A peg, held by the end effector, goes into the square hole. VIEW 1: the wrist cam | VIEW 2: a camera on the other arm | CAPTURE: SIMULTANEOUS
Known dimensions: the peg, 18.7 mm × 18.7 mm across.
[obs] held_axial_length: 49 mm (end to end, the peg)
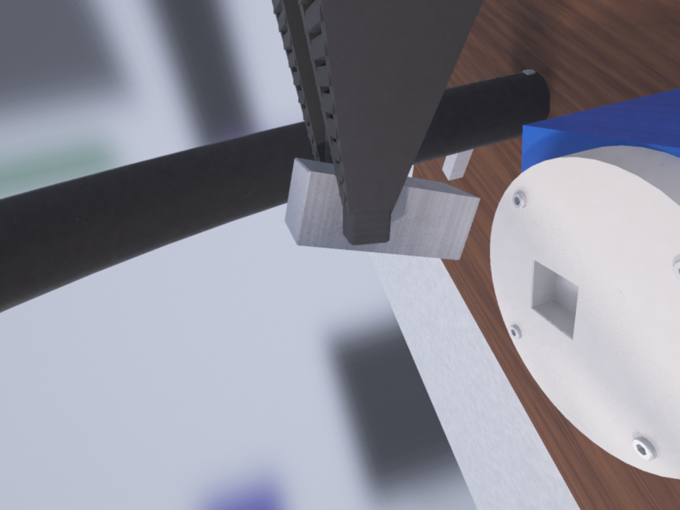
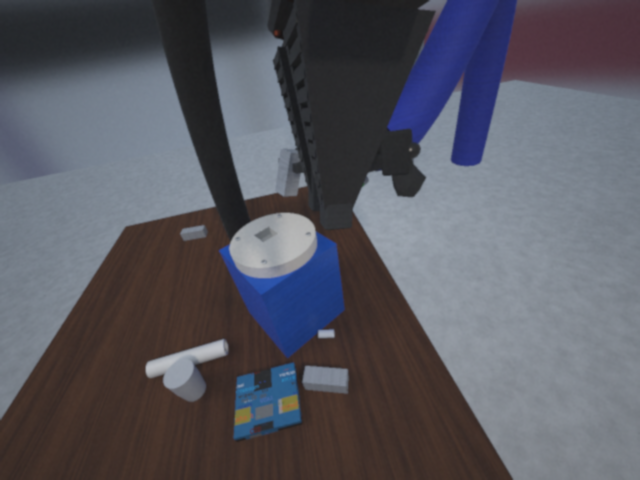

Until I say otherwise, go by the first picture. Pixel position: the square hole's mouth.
(551,298)

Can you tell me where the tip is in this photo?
(452,220)

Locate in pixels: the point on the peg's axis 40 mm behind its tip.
(328,203)

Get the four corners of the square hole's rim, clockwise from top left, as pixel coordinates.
(533,260), (577,286), (571,338), (530,307)

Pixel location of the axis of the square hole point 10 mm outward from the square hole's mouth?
(527,305)

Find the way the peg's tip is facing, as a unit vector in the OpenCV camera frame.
[0.94, 0.08, 0.34]

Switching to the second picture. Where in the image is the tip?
(285,193)

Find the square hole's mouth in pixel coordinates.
(266,234)

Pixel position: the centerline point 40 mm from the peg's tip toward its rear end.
(291,159)

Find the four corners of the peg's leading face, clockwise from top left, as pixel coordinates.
(275,191), (287,190), (296,195), (283,196)

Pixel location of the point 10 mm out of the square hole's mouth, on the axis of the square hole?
(263,227)

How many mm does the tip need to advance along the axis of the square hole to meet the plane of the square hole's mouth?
36 mm

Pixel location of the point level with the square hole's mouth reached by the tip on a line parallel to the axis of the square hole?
(292,218)

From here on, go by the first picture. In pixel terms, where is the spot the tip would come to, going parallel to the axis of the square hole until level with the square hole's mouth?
(557,192)

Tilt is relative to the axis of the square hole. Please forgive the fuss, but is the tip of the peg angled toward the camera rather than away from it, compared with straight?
No

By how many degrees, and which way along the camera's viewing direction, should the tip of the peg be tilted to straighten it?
16° toward the camera

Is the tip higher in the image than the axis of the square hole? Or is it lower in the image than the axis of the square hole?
higher

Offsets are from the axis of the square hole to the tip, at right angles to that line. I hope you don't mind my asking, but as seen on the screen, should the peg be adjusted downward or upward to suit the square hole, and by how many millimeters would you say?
Downward, 34 mm

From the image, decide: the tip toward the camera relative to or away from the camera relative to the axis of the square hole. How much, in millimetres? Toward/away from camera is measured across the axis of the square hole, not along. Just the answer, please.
toward, 21 mm

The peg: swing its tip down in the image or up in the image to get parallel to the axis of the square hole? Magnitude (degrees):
up, 17°

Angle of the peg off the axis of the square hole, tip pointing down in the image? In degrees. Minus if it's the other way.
17

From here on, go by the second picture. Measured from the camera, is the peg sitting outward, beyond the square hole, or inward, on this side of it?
Outward

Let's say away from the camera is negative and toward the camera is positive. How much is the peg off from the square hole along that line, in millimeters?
-18 mm
